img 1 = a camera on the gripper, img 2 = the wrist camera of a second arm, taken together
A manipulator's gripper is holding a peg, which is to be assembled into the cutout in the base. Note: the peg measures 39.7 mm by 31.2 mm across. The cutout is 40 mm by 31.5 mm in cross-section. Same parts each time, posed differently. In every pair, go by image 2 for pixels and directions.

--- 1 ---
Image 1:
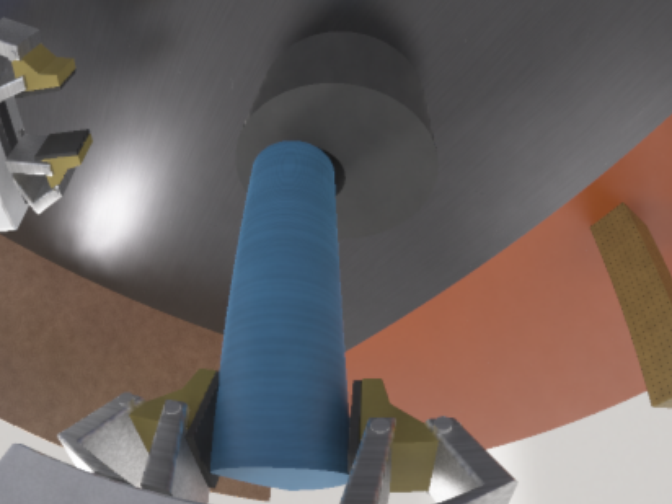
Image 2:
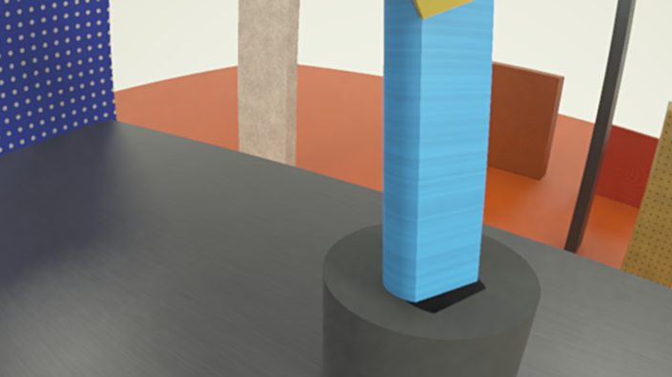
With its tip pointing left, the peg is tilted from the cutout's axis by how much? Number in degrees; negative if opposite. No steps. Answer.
-5
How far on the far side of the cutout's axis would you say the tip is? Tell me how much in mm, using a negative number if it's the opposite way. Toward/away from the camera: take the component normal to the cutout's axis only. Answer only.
-6.1
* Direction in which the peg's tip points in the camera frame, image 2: [-0.01, 0.90, 0.44]

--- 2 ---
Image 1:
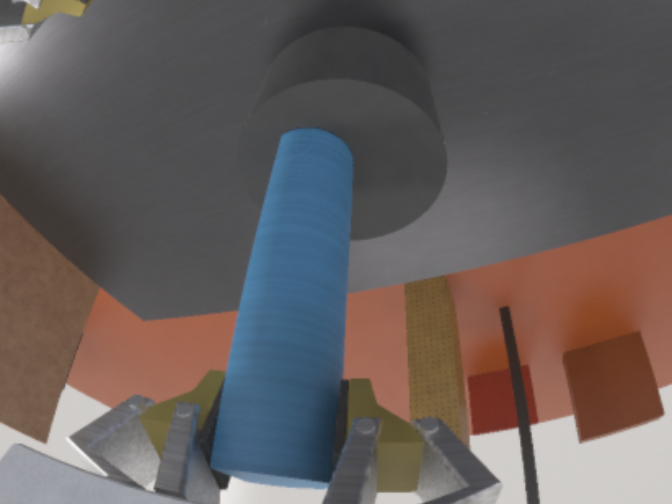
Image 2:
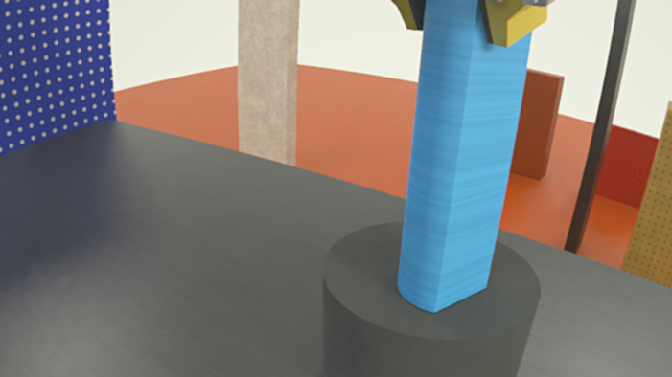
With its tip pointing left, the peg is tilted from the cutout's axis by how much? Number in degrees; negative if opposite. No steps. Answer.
0
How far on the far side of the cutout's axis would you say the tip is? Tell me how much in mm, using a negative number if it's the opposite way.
0.0
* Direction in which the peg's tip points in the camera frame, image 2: [-0.09, 0.85, 0.53]

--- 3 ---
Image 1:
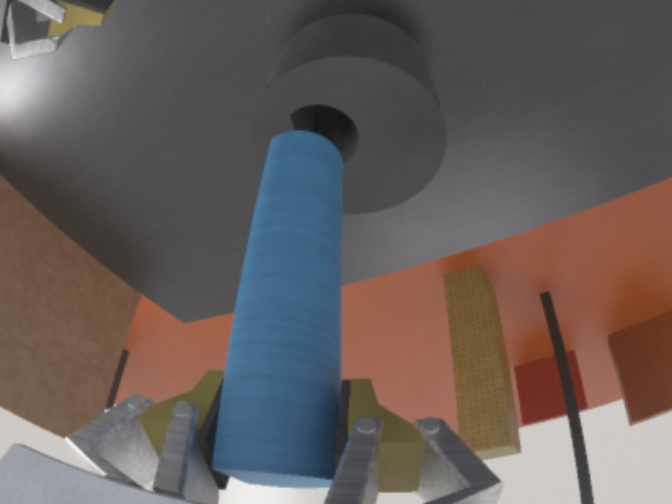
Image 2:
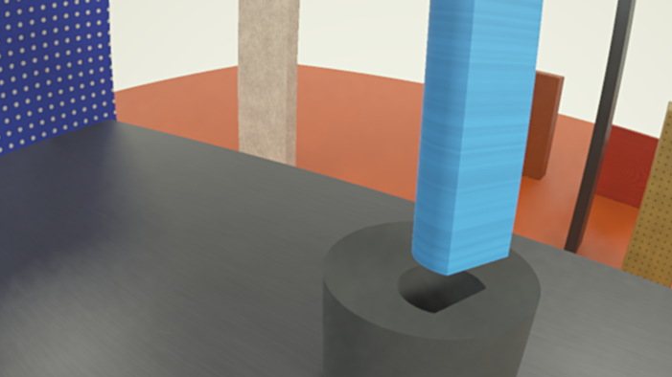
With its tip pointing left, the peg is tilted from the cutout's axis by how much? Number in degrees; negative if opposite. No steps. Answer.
-2
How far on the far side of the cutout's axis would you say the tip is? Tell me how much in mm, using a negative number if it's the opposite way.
-4.7
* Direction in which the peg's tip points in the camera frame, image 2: [-0.05, 0.86, 0.50]

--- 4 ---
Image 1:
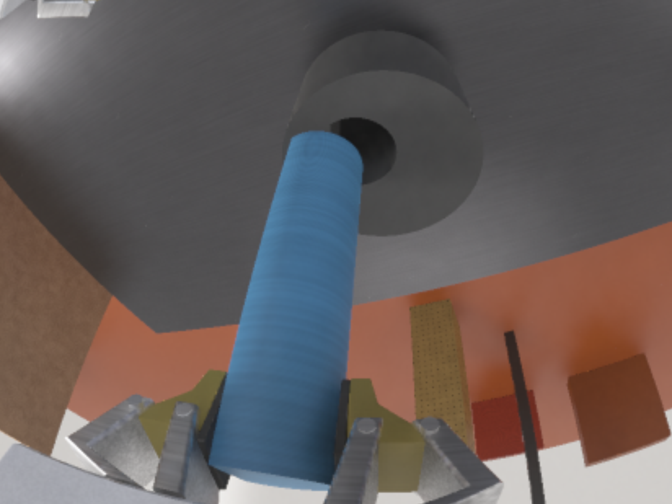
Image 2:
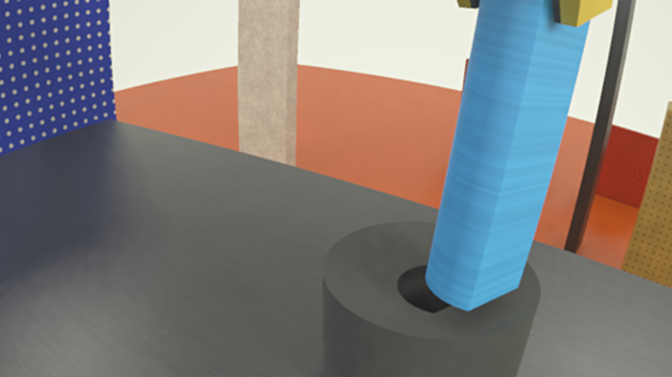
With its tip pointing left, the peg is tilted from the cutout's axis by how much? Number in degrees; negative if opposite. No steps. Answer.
3
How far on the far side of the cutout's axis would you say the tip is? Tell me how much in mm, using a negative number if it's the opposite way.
-10.2
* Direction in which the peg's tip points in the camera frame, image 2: [-0.15, 0.85, 0.51]
